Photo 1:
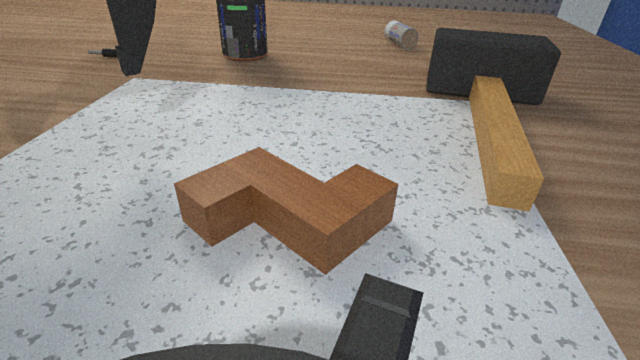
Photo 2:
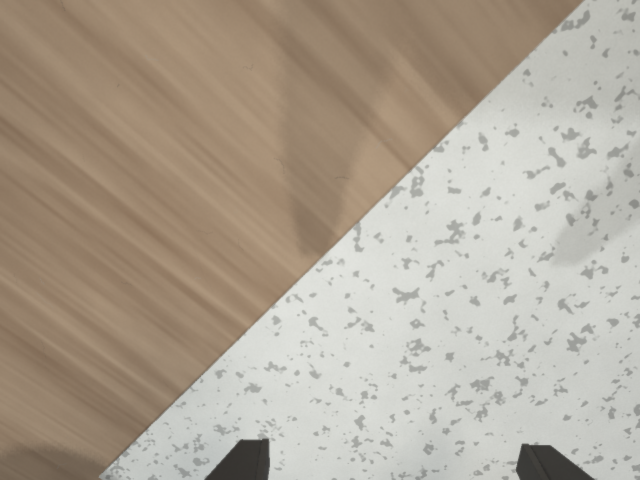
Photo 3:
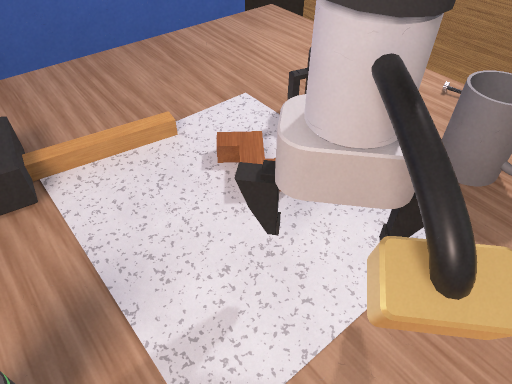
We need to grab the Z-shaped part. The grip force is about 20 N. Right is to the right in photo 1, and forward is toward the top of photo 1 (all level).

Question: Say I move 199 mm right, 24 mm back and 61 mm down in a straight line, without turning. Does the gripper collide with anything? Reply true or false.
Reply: true
